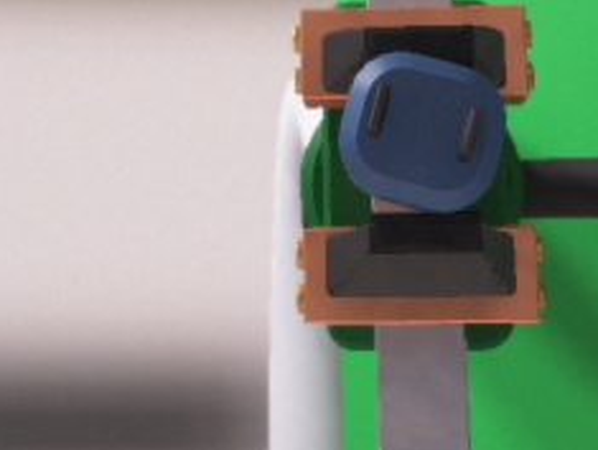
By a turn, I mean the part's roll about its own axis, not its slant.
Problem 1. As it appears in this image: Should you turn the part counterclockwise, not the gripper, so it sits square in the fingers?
Yes
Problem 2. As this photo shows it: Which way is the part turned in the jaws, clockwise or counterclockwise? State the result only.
Clockwise
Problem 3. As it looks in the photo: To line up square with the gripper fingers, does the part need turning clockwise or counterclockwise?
Counterclockwise
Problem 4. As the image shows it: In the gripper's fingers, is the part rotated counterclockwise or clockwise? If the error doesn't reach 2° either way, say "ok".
Clockwise
